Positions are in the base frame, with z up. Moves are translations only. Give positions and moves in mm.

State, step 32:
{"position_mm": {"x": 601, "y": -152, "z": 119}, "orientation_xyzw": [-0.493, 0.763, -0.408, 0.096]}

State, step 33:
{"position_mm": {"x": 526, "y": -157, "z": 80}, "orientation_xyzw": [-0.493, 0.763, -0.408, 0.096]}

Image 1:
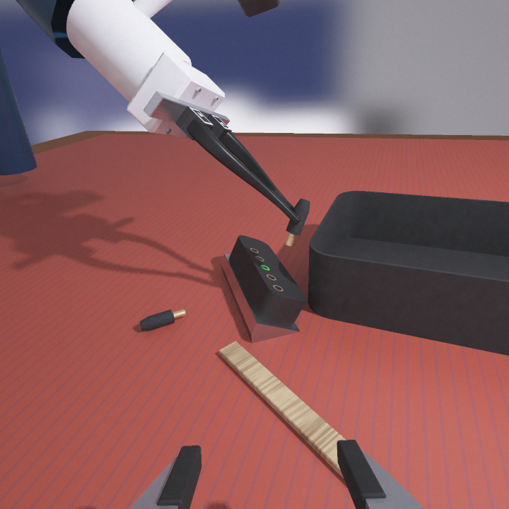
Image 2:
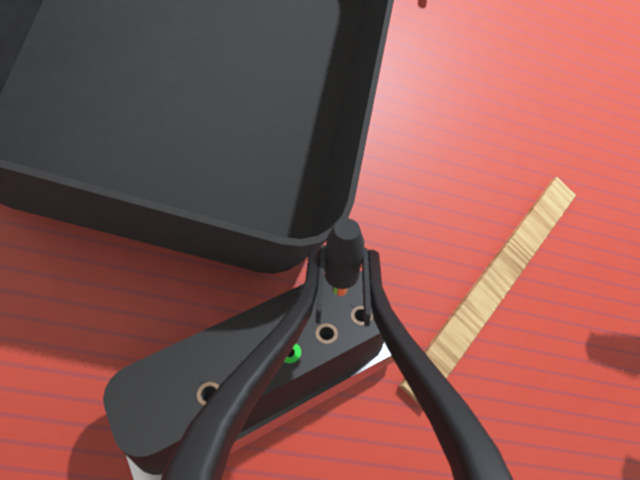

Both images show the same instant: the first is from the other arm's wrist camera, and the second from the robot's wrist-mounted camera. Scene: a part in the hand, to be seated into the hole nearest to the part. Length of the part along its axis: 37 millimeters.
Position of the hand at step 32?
{"x": 601, "y": -152, "z": 119}
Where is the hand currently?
{"x": 526, "y": -157, "z": 80}
